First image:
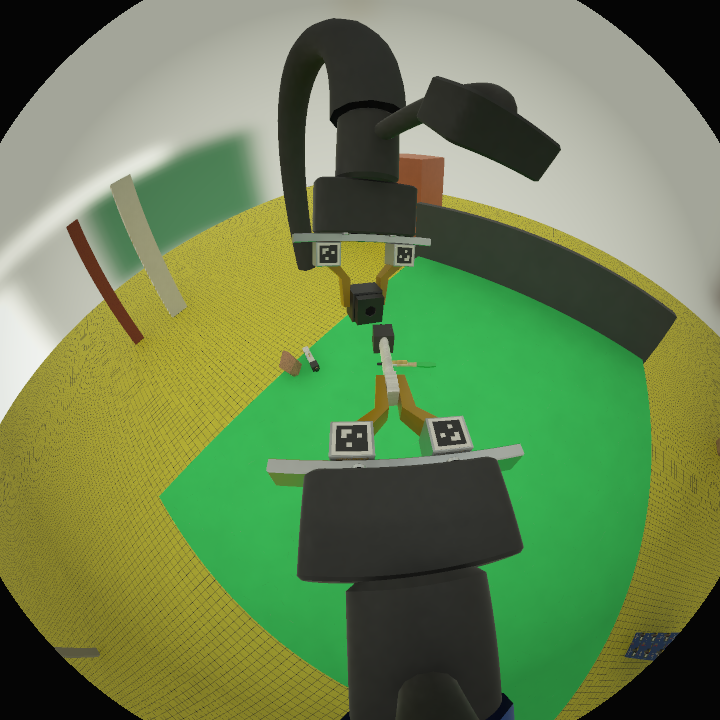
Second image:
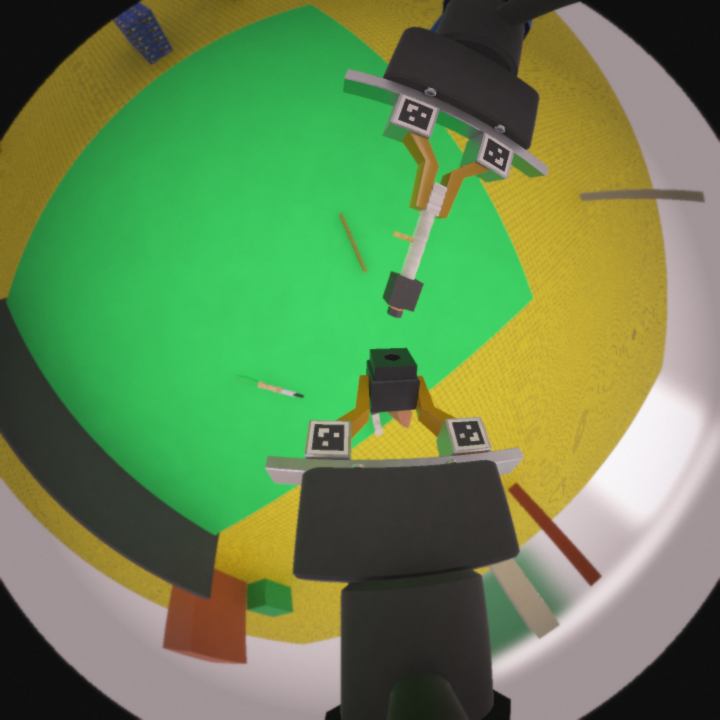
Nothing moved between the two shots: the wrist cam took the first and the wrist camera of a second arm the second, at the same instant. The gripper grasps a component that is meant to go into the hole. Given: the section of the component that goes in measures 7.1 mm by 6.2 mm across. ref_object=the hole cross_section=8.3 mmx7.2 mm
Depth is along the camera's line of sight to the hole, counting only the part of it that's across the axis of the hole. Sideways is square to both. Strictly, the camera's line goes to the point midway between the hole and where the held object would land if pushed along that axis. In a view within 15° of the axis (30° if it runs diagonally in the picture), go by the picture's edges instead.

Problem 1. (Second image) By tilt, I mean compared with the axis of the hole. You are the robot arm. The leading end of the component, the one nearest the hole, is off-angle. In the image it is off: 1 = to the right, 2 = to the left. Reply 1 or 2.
2

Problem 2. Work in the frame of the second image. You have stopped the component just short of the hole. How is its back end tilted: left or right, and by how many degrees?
Right, 16°

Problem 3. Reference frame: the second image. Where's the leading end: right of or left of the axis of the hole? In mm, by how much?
0.2 mm left

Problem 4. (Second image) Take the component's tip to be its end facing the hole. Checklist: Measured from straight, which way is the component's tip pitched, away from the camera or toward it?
The tip is pitched 3° toward the camera.

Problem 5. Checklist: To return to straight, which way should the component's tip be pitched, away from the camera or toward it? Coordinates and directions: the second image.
The tip should be pitched 3° away from the camera.
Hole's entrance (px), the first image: (370, 311)
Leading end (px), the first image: (380, 328)
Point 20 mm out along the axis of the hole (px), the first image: (381, 326)
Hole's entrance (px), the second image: (392, 356)
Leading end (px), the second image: (393, 315)
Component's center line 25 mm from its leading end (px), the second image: (411, 262)
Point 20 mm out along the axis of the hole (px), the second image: (394, 315)
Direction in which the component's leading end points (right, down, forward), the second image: [-0.28, 0.87, 0.41]
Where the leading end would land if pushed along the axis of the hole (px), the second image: (391, 355)
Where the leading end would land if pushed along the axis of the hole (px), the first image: (370, 313)

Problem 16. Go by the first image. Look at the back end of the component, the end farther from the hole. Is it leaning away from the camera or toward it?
Toward it

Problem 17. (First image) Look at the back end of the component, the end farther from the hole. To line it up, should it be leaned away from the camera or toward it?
Away
